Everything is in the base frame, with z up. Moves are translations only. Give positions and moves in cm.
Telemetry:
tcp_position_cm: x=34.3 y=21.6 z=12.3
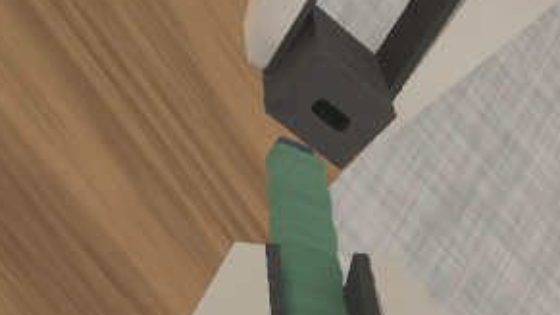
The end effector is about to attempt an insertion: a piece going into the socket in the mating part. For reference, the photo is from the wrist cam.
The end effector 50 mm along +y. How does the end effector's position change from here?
x=0.0 y=5.0 z=0.0
